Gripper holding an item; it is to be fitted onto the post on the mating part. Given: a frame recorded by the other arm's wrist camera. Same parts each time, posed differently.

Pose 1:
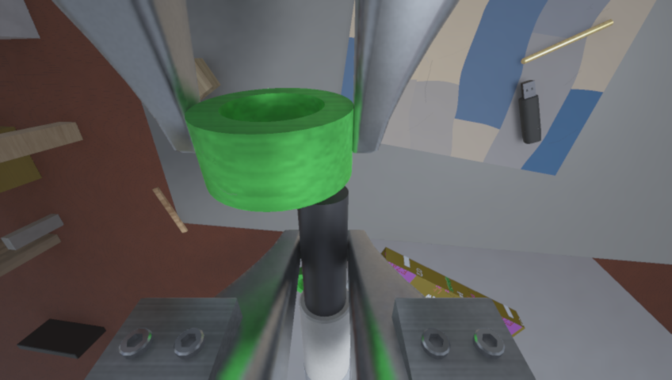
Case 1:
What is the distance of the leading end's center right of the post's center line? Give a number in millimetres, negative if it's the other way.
-10
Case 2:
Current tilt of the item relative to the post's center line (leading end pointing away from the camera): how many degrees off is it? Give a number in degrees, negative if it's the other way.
5
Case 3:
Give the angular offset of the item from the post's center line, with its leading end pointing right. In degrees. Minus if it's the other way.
1
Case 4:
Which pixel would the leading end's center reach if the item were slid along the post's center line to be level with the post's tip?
[284, 193]
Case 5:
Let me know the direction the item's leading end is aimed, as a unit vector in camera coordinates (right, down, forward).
[0.01, 0.84, 0.54]

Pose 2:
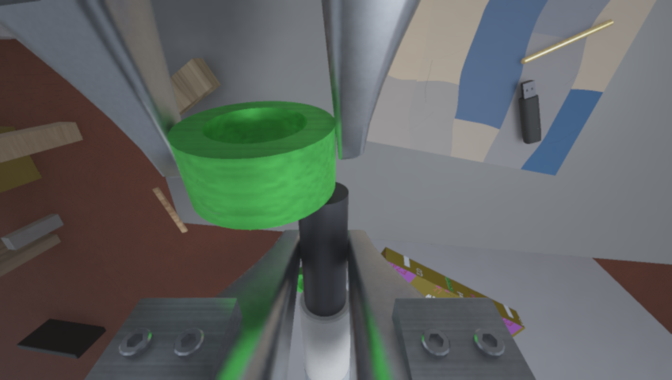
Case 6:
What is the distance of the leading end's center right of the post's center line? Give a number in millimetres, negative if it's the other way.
-14
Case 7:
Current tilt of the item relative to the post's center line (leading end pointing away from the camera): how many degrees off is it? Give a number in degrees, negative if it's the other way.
6
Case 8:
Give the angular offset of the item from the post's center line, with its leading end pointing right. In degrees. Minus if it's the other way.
1
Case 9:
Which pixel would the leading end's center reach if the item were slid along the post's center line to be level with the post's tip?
[268, 194]
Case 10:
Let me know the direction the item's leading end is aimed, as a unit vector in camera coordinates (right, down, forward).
[0.00, 0.83, 0.56]
